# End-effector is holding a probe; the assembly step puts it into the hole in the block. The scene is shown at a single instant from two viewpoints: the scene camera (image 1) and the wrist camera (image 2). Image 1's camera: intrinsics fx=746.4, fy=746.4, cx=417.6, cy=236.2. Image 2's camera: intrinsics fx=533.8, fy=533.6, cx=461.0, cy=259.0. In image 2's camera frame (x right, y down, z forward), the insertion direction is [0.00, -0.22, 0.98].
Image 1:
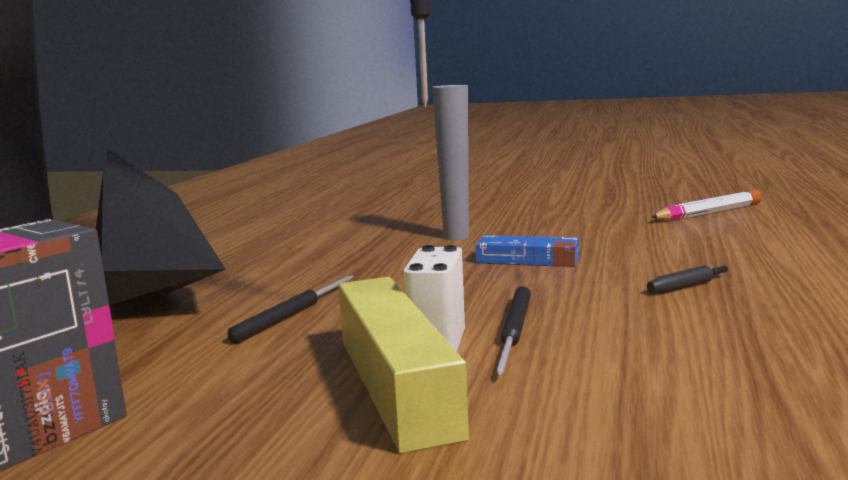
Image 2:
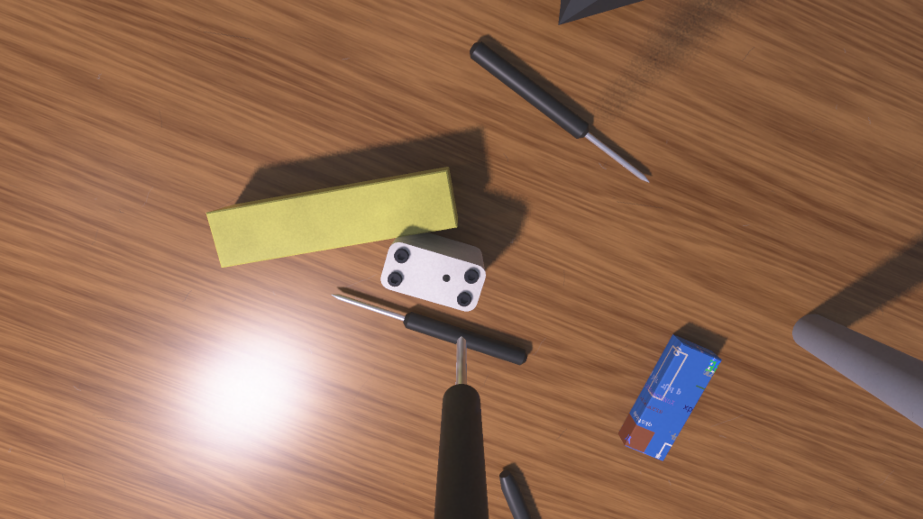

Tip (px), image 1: x=425, y=107
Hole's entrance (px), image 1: x=433, y=255
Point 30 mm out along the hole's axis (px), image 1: x=429, y=187
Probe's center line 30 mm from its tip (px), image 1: x=421, y=32
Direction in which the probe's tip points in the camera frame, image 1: [0.05, 0.97, 0.24]
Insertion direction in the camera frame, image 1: [0.05, 0.97, 0.24]
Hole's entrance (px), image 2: x=446, y=278
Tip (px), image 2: x=461, y=336
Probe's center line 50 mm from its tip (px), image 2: x=461, y=434
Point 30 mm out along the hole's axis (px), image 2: x=444, y=300
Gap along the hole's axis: 62.5 mm
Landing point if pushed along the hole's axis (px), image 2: x=461, y=279
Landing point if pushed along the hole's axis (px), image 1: x=432, y=252

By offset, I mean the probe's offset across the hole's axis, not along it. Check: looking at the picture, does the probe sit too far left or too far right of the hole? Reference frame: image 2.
Too far right

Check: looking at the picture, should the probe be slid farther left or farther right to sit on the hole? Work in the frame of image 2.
Farther left

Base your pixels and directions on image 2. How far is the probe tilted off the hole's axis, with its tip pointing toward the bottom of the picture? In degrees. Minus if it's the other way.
0

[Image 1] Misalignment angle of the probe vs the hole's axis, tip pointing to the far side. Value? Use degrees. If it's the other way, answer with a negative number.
0
